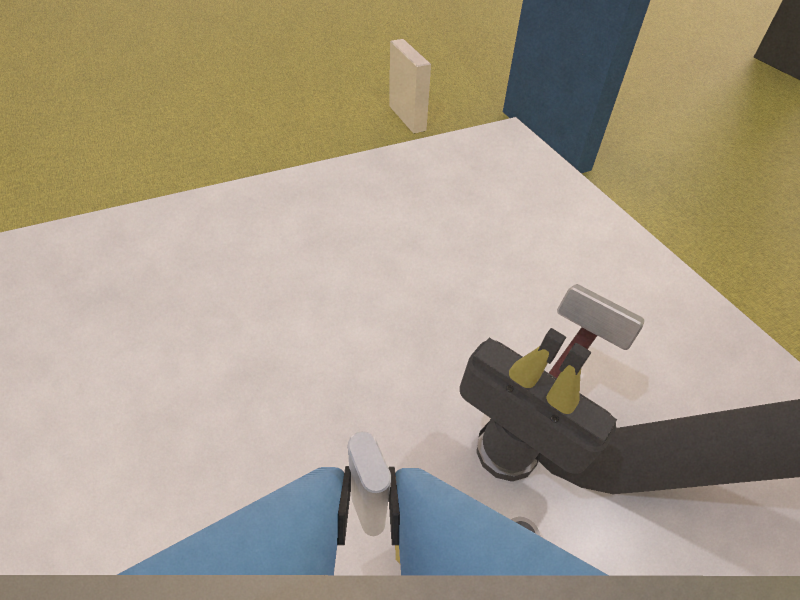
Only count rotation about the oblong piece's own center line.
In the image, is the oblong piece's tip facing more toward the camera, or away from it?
away
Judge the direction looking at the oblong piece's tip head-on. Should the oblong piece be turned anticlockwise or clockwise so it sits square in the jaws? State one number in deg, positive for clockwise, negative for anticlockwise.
-24
